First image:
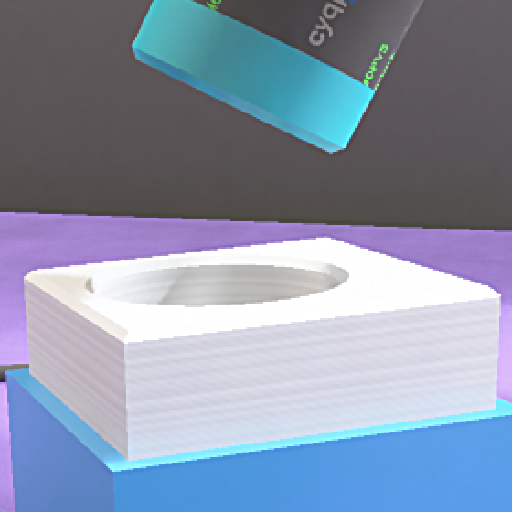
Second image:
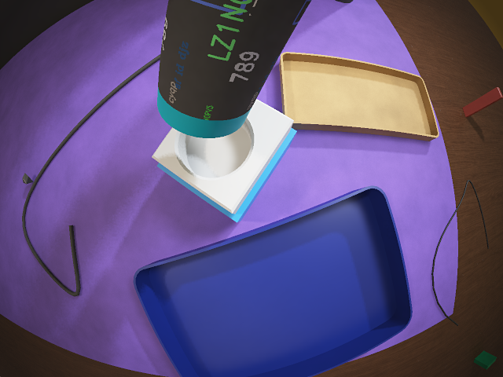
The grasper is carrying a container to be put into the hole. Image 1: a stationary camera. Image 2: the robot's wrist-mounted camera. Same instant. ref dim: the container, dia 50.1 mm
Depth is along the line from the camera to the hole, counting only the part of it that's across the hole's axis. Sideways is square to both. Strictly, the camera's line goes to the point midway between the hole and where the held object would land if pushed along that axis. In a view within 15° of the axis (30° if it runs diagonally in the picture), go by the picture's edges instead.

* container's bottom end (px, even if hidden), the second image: (202, 105)
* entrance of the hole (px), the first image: (215, 278)
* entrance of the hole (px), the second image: (213, 139)
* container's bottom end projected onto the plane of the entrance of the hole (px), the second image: (214, 129)
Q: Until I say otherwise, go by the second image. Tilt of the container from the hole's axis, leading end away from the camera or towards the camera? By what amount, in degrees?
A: towards, 7°
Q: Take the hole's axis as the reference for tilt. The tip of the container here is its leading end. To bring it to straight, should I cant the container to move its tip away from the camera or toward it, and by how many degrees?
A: Tip away from the camera, 7°
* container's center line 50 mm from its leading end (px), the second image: (228, 22)
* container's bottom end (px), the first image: (233, 105)
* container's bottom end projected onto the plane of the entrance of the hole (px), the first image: (235, 272)
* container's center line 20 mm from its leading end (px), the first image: (278, 17)
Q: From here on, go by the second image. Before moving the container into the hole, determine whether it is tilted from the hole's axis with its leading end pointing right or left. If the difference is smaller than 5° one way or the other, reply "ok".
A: left
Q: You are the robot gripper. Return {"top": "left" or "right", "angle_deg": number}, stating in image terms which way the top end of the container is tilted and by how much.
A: {"top": "right", "angle_deg": 28}
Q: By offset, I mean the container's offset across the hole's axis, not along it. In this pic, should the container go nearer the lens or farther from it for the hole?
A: Nearer
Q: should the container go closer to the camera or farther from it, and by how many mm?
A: closer to the camera, 7 mm
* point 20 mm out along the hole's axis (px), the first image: (213, 186)
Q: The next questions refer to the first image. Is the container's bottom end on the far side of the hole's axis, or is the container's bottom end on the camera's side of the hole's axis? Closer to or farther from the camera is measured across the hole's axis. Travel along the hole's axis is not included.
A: far side
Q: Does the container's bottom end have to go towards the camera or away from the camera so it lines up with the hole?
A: towards
